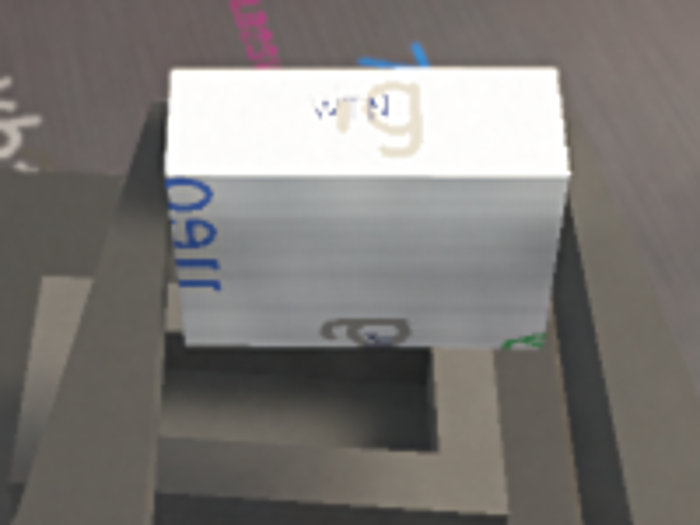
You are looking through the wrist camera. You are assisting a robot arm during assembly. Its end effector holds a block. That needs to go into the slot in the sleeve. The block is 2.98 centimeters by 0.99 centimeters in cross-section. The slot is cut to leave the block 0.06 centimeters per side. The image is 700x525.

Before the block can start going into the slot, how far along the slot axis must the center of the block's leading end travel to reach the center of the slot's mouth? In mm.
11 mm
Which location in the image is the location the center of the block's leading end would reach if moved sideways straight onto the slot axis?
(265,307)
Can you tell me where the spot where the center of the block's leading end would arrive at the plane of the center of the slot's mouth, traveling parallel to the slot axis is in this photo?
(352,375)
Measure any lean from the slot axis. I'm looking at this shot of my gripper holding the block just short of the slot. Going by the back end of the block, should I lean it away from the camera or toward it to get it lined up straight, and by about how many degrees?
Away from the camera, 8°
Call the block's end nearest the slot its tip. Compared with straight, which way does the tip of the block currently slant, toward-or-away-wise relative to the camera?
Away from the camera
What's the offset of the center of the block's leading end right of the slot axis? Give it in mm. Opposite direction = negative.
8
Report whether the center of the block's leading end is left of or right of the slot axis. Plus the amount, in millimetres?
Right, 8 mm
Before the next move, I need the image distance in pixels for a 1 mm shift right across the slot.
11.3
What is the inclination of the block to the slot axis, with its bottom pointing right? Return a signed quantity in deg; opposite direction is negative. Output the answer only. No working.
3
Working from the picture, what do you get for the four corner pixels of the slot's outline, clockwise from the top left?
(93,325), (432,346), (439,453), (80,431)
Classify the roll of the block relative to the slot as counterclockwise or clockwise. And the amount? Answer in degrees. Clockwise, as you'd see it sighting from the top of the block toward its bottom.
Counterclockwise, 1 deg
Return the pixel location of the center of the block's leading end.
(360,295)
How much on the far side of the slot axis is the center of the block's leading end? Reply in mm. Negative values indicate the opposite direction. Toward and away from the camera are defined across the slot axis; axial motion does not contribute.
2
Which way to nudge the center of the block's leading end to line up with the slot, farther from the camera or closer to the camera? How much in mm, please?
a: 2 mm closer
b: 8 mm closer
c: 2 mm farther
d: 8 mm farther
a
